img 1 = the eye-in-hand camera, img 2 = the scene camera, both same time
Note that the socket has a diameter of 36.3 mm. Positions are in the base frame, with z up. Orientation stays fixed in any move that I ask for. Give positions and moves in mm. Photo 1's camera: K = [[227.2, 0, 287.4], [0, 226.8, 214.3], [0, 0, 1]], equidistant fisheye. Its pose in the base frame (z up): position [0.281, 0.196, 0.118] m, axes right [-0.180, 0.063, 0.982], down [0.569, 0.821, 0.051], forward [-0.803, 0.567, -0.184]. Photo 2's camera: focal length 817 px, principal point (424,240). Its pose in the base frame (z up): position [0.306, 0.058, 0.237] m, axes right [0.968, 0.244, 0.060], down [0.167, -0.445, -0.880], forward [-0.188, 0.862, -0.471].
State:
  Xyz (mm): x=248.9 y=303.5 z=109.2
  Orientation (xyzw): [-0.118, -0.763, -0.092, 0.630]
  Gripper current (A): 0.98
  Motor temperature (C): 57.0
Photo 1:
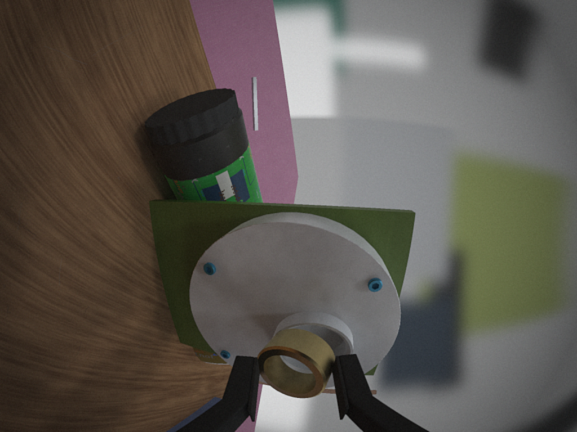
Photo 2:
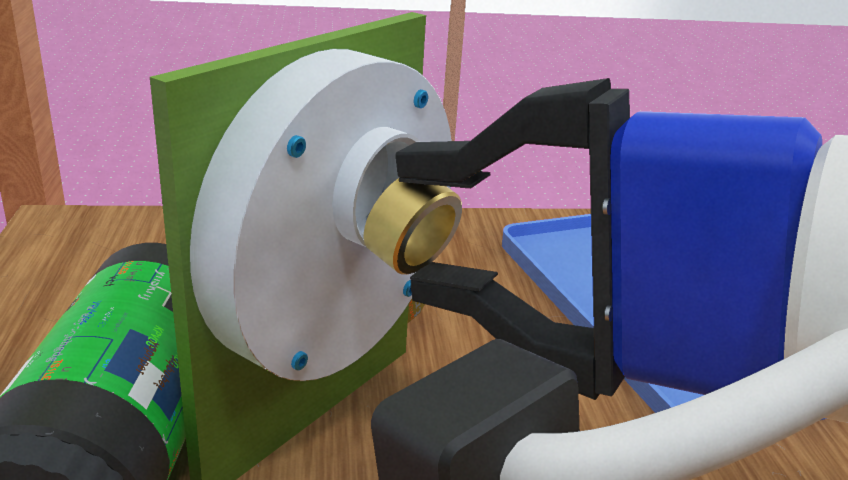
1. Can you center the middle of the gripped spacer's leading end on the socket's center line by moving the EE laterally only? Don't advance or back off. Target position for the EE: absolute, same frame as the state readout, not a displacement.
x=250.2 y=306.7 z=113.6
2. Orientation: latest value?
[-0.118, -0.763, -0.092, 0.630]
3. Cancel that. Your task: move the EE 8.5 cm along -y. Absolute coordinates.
x=248.9 y=218.5 z=109.2
